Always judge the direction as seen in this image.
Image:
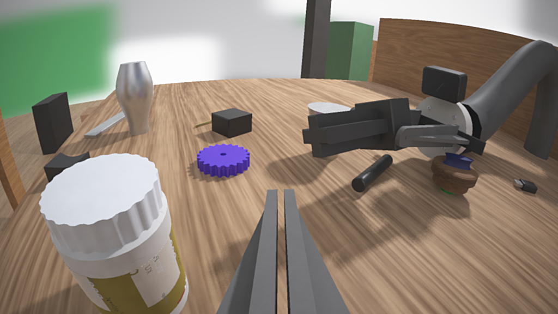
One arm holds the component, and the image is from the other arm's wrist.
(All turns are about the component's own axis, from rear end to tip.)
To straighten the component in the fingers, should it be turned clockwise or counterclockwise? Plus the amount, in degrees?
clockwise, 21.5 degrees
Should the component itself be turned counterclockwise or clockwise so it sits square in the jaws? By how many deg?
clockwise, 21.5 degrees
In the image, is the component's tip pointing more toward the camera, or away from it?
toward
